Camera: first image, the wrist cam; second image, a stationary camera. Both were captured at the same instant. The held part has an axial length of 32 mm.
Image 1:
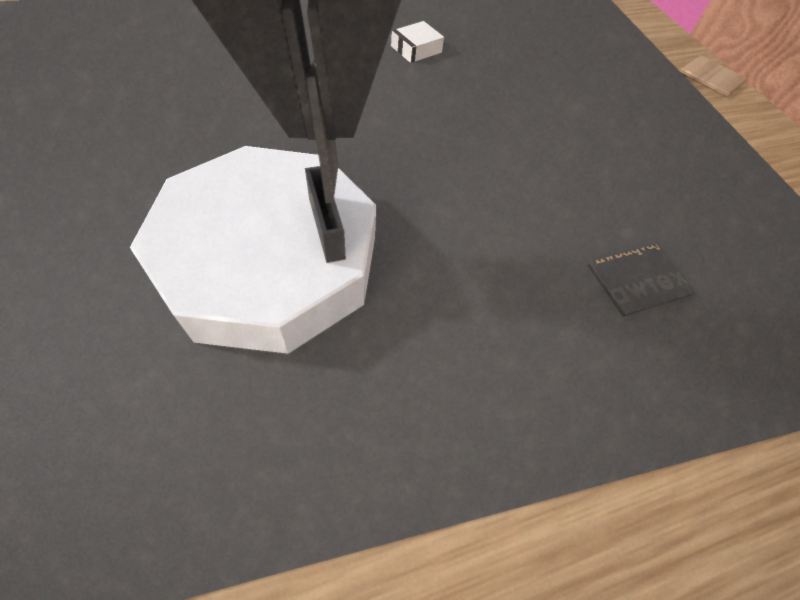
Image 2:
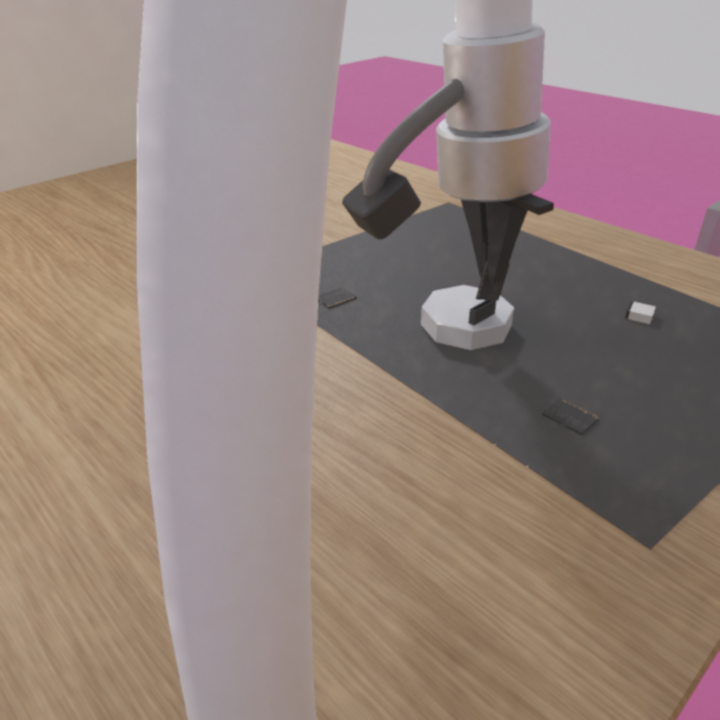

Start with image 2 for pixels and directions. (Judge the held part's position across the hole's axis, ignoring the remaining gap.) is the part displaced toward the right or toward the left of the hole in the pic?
toward the right
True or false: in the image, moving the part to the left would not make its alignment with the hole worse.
True
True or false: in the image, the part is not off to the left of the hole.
True
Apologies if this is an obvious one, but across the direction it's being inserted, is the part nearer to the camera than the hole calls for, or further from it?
nearer
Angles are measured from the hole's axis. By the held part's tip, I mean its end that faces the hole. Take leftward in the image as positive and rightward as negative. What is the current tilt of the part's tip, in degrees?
10°
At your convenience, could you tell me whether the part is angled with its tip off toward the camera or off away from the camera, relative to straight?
Toward
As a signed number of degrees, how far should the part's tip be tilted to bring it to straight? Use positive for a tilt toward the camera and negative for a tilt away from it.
-15°
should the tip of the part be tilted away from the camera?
yes
